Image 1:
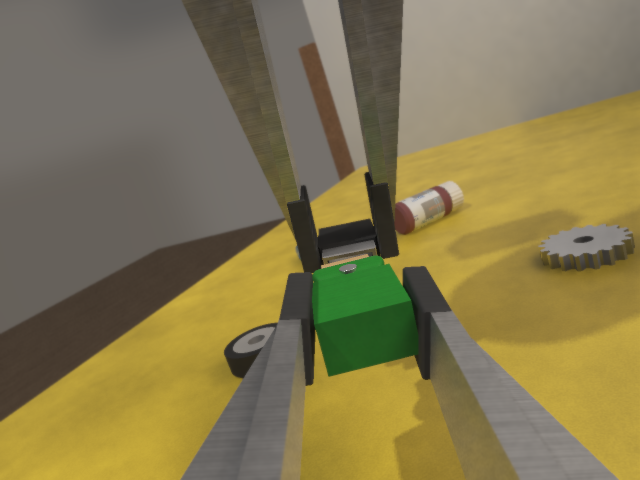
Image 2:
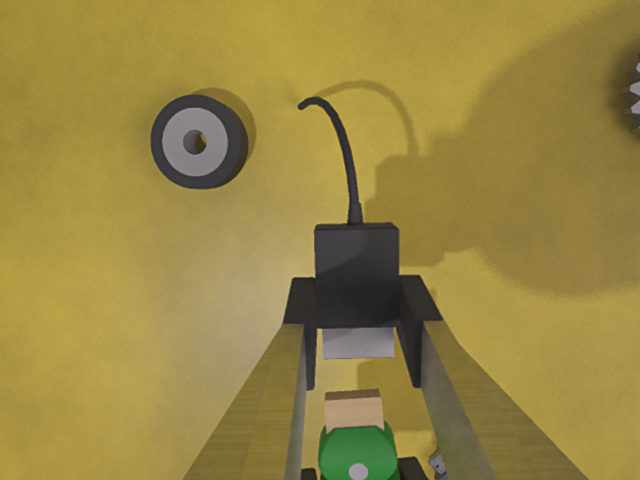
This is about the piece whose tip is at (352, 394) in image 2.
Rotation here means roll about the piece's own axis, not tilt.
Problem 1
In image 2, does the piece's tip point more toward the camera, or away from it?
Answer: toward
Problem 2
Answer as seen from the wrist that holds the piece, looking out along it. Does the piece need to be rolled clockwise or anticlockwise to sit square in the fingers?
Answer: clockwise
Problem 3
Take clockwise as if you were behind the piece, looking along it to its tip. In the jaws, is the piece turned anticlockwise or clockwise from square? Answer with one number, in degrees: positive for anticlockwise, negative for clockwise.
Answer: +10
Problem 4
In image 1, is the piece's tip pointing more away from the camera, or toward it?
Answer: away
